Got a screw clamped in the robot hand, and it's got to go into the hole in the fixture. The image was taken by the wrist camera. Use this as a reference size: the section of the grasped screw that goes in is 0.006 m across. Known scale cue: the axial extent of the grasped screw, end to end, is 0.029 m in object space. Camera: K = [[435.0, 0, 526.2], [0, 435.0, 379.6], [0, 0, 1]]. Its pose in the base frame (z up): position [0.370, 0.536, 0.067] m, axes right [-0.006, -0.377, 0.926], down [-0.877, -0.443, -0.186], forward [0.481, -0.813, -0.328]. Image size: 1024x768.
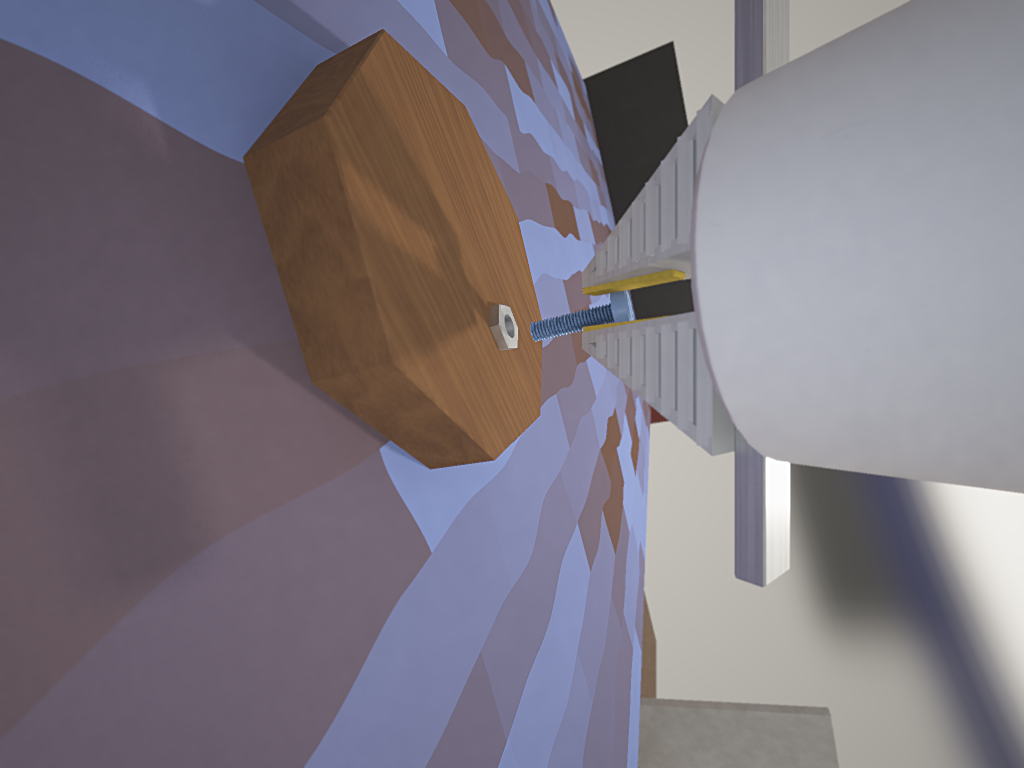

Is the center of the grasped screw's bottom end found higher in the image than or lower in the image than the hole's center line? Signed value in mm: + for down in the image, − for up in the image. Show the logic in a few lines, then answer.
Tip at (533, 332), hole at (509, 326)
Gap along the axis ≈ 6.4 mm
Pushed straight in, it lands at (513, 336)
Its miss has a component of 11.4 px down in the image
Scale that way ≈ 3.36 px/mm
Offset = 11.4 / 3.36 = 3.4 mm
=> 3.4
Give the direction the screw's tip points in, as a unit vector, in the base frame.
[0.00, 0.00, -1.00]
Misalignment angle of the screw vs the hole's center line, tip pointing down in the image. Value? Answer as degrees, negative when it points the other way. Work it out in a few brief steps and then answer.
Tip at (533, 332)
20 mm back along its center line: (599, 316)
If it were straight, that would be at (599, 316)
The difference has a component of 0.0 px up in the image
At about 3.58 px/mm, that's 0.0 / 3.58 = 0.0 mm
Its rear end leans asin(0.0 / 20) = 0° that way
=> 0
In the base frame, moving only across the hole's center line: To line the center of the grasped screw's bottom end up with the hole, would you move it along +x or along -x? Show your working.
Move down in the image ≈ -3.4 mm, along [-0.79, -0.61, 0.00]
Move farther from the camera ≈ -1.1 mm, along [0.61, -0.79, 0.00]
x: -3.4 × -0.79 + -1.1 × 0.61 = 2.0 mm
=> +x
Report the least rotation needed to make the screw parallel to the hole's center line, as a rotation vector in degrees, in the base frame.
[0, 0, 0]
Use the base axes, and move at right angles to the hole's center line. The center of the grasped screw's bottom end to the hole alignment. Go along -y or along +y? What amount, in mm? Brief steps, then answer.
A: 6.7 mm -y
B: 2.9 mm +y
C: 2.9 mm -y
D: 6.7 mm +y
Move down in the image ≈ -3.4 mm, along [-0.79, -0.61, 0.00]
Move farther from the camera ≈ -1.1 mm, along [0.61, -0.79, 0.00]
y: -3.4 × -0.61 + -1.1 × -0.79 = 2.9 mm
=> B
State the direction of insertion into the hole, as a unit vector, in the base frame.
[0.00, 0.00, -1.00]
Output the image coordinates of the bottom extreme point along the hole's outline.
(512, 338)
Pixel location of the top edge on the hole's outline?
(506, 313)
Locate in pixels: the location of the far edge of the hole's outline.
(513, 325)
